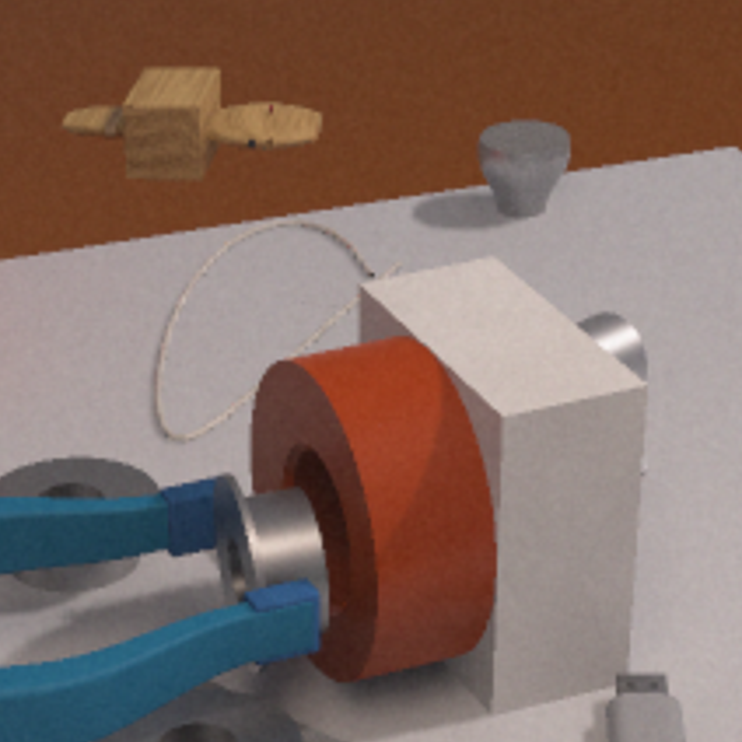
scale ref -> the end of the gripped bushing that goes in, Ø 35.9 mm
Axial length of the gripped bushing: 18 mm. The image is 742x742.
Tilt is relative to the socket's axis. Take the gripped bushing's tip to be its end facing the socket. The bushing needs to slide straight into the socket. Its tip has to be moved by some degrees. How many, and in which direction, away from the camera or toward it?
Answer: 8 degrees, away from the camera.
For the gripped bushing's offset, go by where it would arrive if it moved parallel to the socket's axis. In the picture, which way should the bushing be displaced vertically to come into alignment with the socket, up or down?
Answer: Up
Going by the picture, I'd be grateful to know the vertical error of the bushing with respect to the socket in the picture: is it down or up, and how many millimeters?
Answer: Down, 7.0 mm
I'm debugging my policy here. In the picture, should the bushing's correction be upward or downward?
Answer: Upward
